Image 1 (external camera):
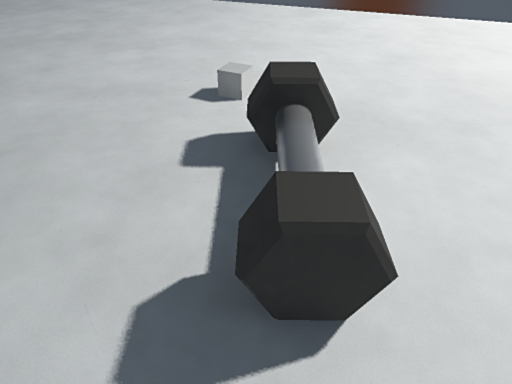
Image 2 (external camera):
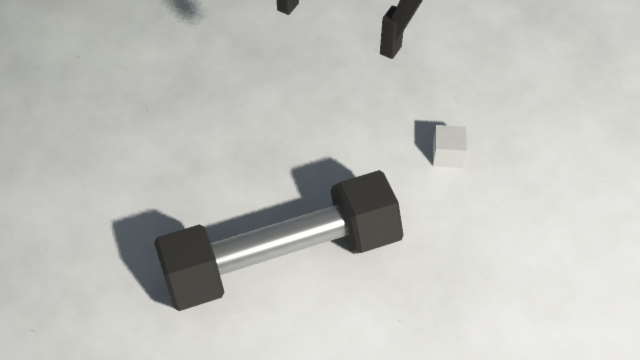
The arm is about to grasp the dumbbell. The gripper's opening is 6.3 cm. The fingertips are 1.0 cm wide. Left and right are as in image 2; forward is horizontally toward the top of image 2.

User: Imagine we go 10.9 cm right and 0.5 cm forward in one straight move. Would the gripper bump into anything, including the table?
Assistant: No
